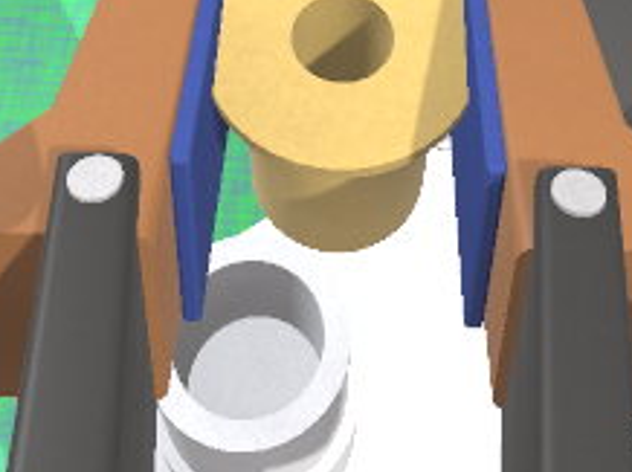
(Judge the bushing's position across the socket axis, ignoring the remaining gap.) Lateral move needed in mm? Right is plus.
-13 mm
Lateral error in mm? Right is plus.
13 mm
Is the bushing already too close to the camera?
No
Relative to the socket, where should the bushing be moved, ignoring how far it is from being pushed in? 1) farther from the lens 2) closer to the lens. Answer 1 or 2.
2
